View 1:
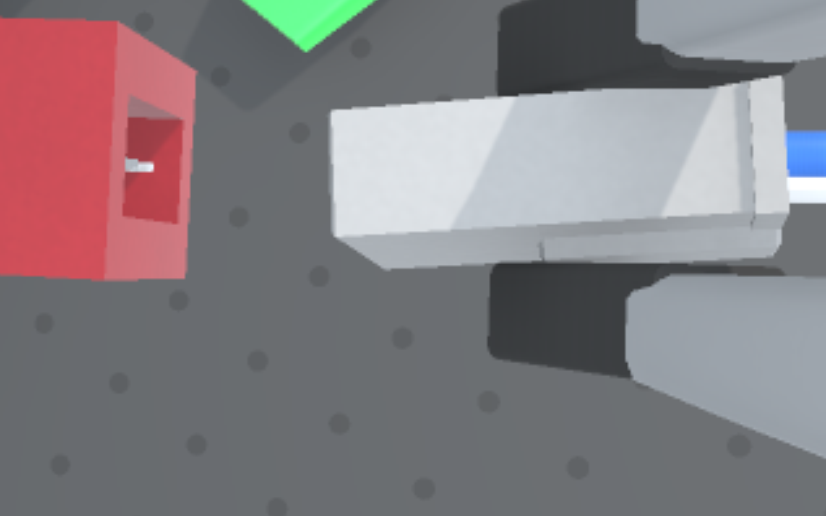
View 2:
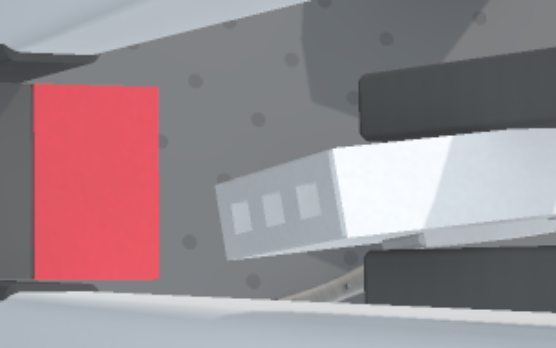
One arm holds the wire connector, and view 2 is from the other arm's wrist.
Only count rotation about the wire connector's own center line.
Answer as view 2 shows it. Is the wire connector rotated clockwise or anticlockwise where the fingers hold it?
Anticlockwise

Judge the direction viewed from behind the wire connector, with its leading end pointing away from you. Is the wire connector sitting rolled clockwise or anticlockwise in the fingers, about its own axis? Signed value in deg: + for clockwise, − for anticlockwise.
5

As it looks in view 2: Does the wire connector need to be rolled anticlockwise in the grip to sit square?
No

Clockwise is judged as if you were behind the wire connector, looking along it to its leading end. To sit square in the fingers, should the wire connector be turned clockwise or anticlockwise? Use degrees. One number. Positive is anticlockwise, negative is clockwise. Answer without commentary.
5
